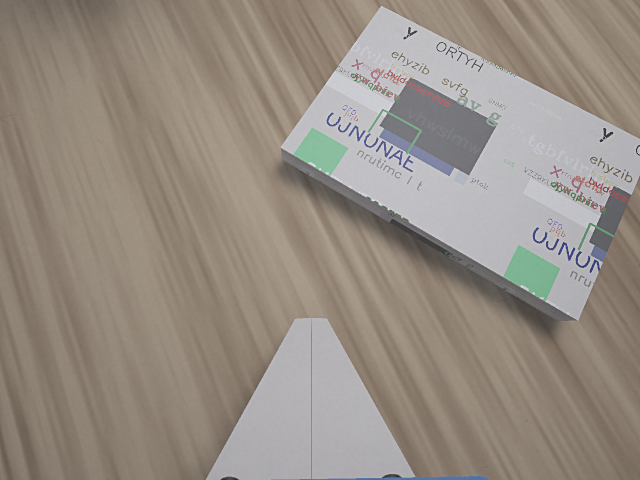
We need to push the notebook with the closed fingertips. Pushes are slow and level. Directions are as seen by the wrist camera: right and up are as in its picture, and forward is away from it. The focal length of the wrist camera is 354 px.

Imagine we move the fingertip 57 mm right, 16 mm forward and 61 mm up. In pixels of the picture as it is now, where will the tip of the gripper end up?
[434, 181]

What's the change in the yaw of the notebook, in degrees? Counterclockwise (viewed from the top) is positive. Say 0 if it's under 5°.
0
